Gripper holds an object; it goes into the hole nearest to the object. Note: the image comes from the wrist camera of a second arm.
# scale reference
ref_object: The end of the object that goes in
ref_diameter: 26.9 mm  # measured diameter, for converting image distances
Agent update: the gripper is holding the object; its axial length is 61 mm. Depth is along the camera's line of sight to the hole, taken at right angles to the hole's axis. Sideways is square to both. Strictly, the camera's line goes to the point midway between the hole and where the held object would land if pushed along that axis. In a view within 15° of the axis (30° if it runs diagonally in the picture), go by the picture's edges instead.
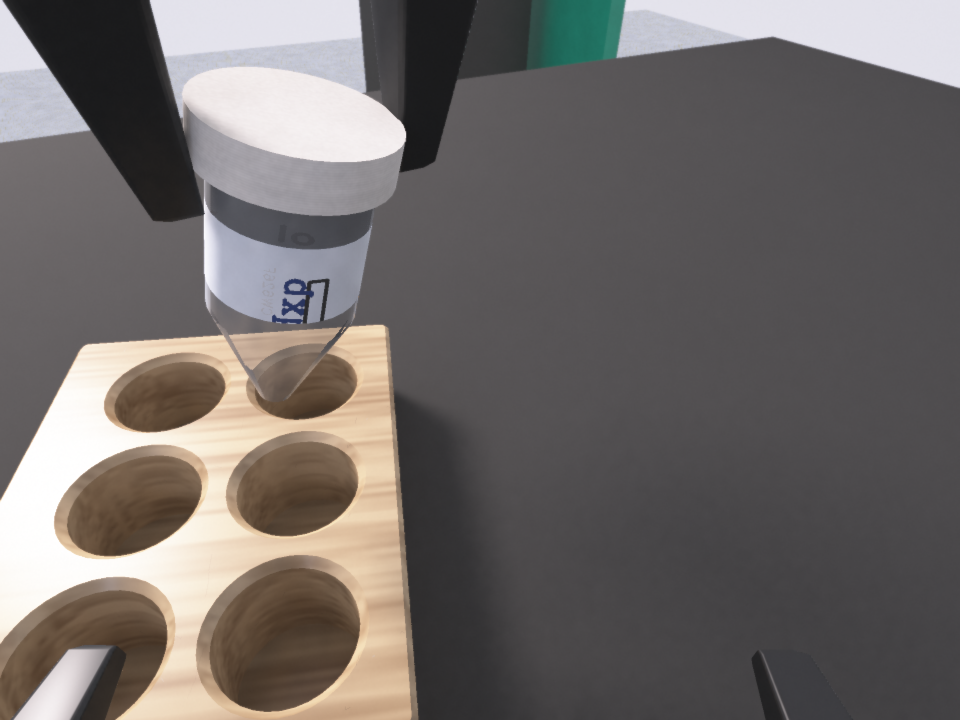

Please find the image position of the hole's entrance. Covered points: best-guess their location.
(297, 480)

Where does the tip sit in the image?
(275, 390)

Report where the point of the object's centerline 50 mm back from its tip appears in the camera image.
(294, 174)

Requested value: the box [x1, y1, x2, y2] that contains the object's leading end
[258, 379, 291, 402]

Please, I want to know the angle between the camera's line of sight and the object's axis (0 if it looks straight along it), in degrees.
44 degrees

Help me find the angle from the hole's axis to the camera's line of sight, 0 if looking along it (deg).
41 degrees

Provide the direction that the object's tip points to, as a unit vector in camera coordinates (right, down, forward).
[-0.27, 0.73, 0.63]

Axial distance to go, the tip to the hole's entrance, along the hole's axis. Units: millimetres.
30.1 mm

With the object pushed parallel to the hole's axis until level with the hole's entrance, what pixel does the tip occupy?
(297, 480)

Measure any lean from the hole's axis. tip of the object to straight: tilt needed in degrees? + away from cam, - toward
-6°

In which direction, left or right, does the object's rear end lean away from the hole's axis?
right

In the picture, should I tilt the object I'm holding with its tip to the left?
No
